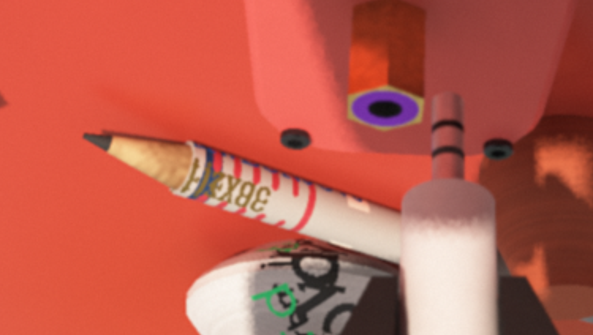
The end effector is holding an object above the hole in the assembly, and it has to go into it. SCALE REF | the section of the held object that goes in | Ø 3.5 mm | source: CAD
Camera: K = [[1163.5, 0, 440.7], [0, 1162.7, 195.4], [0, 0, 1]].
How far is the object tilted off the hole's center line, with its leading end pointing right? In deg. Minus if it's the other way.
0
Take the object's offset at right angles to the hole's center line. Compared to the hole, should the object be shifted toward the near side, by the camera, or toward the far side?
Toward the far side, 7.8 mm.
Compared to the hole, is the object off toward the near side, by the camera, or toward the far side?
Toward the near side, 7.8 mm.
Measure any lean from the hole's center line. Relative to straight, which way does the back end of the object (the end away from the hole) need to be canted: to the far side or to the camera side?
Far side
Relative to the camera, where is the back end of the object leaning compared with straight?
Toward the camera
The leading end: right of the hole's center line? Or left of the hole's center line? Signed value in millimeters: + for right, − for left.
7.1
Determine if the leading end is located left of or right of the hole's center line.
right
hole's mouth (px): (385, 108)
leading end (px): (447, 98)
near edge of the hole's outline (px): (385, 99)
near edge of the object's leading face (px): (448, 91)
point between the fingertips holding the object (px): (448, 315)
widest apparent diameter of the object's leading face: 22 px
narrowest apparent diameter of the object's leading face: 14 px
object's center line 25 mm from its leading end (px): (448, 297)
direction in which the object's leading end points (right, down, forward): [0.00, -0.84, 0.55]
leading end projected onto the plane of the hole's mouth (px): (448, 73)
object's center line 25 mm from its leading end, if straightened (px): (445, 308)
